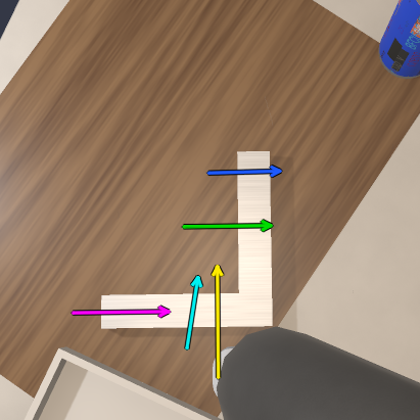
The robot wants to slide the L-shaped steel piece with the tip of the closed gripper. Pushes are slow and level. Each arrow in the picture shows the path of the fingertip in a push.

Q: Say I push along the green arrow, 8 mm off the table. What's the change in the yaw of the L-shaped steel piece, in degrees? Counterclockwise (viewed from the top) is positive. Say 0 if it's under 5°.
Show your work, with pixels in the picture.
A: The push goes from [183, 226] to [270, 225].
In the picture, it goes mostly right.
The center of mass is at [218, 270].
The push's line passes above the center of mass.
Pushing right, above the center of mass, turns it clockwise.
Answer: -18
